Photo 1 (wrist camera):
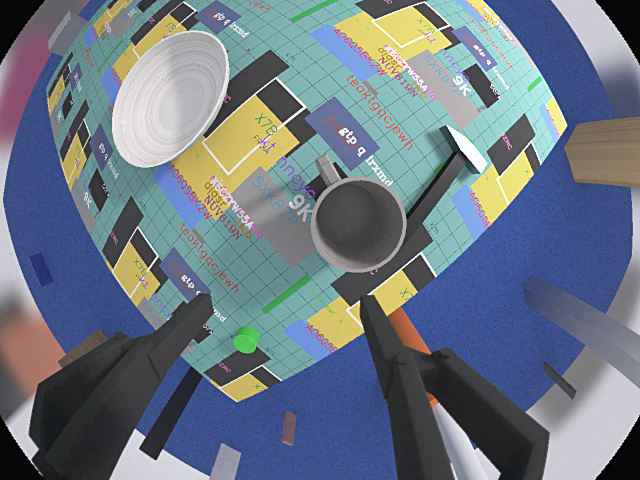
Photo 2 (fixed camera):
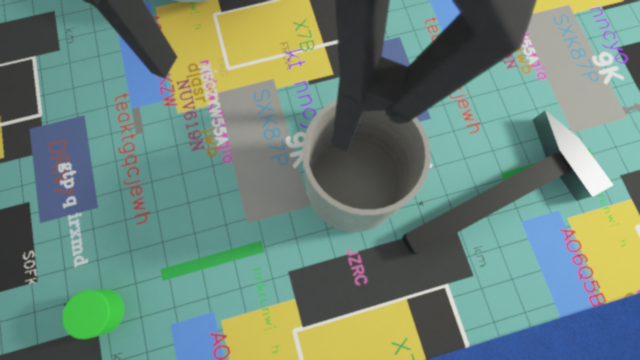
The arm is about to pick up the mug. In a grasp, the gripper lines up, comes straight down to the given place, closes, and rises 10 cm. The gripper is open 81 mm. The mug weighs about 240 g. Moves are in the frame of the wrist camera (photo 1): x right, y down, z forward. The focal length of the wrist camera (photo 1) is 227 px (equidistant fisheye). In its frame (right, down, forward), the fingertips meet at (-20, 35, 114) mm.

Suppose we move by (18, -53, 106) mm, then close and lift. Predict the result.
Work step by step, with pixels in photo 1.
Open fingertips: (277, 222) and (359, 221)
Their height above the table: 62 mm
Way in: clear.
The fingers overlap it by 27 mm from their tips.
Width at the pads: 3 mm
Once gripped, the pads press on it about 5° from head-on.
Weight: about 240 g
Center of mass: (349, 214), 38 mm horizontally from the middle of where it's gripped
The pads can hold that.
Answer: It's held firmly, and lifts cleanly.

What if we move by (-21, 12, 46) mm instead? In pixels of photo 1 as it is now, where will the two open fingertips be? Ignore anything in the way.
(216, 300) and (319, 303)

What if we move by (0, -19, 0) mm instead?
(210, 269) and (360, 269)

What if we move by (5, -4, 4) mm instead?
(222, 295) and (367, 295)

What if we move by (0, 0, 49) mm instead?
(240, 286) and (348, 286)
